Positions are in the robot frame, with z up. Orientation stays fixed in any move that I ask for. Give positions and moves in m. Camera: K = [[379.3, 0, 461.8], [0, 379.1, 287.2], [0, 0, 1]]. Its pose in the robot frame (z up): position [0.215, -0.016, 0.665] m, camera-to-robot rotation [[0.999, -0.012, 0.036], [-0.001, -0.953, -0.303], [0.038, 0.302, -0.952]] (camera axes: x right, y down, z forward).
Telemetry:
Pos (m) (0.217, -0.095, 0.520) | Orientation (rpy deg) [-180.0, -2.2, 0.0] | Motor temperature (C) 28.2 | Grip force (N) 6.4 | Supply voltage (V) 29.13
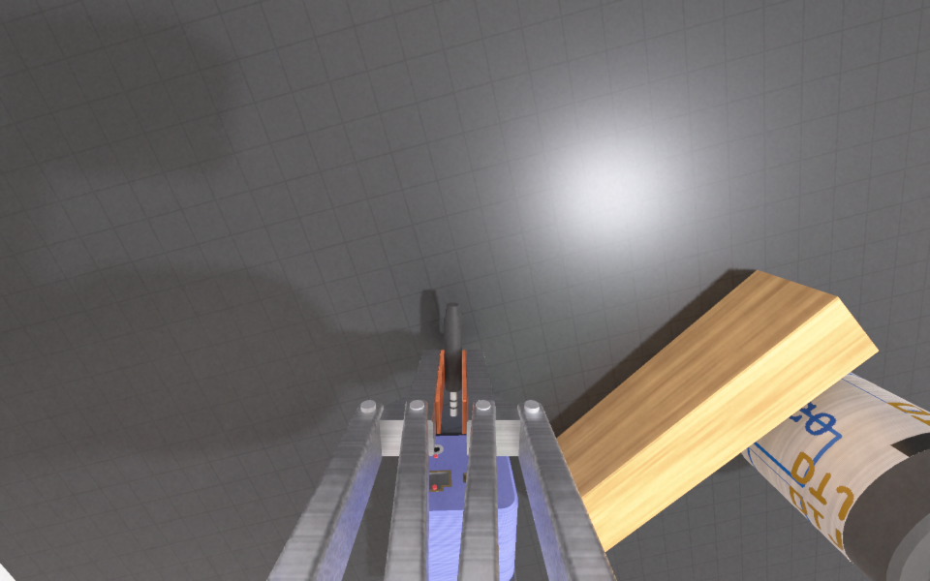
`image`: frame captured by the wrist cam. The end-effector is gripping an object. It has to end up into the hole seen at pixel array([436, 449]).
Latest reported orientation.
[-180.0, -2.2, 0.0]
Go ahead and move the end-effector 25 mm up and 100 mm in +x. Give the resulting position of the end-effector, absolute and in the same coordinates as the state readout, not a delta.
(0.317, -0.095, 0.545)
